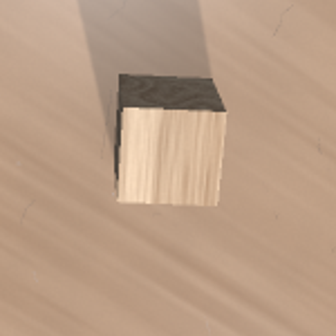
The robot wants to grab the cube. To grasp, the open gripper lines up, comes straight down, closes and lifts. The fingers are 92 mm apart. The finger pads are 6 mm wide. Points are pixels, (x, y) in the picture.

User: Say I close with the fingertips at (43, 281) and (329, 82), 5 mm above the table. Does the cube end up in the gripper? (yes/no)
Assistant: no
